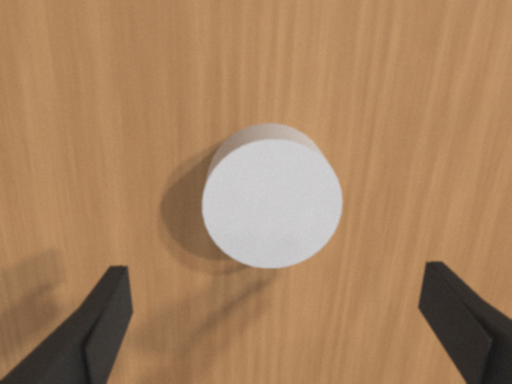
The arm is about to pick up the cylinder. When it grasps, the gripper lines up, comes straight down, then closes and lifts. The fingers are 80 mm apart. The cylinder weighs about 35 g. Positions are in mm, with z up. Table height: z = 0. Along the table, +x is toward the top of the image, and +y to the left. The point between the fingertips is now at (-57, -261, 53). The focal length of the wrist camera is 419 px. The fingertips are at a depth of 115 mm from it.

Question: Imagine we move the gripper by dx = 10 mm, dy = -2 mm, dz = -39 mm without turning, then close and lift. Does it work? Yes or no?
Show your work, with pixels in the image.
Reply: Open fingertips: (161, 201) and (387, 199)
Their height above the table: 14 mm
Way in: clear.
The fingers overlap it by 10 mm from their tips.
Width at the pads: 45 mm
Once gripped, the pads press on it head-on.
Weight: about 35 g
Center of mass: (270, 194), 1 mm horizontally from the middle of where it's gripped
The pads can hold that.
Answer: Yes
